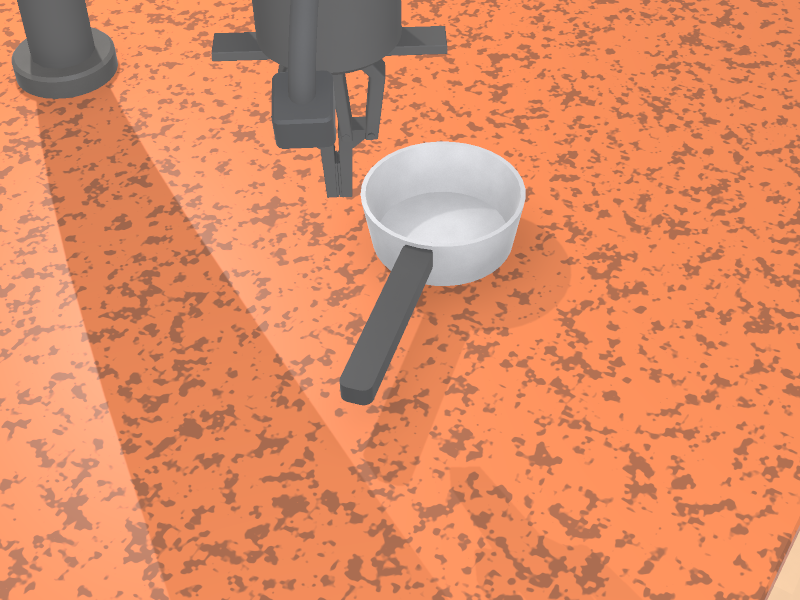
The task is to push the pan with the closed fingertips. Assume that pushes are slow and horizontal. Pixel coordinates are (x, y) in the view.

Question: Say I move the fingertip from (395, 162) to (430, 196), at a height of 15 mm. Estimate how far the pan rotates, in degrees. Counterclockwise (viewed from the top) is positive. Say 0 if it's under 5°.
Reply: -12
